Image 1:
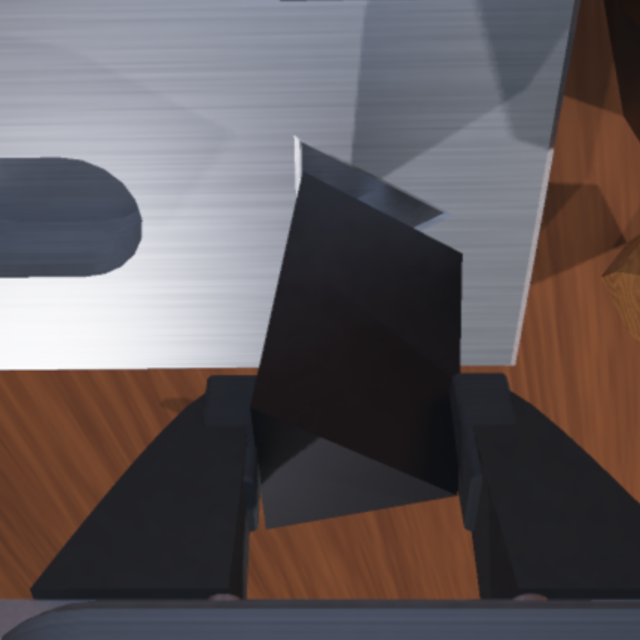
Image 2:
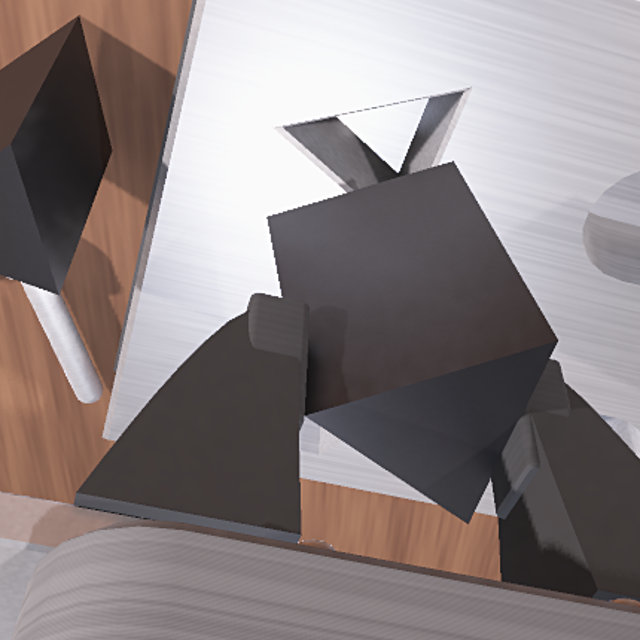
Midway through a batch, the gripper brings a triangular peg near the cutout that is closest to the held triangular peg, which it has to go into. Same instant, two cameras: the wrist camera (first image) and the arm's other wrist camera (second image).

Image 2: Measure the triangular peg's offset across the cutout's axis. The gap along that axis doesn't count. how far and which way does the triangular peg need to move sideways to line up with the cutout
3 mm right

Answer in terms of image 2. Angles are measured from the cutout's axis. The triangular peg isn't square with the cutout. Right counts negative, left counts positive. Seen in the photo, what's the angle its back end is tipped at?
-10°

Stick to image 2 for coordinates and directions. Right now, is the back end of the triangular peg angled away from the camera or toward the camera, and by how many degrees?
Toward the camera, 6 degrees

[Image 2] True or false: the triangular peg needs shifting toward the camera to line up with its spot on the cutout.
True
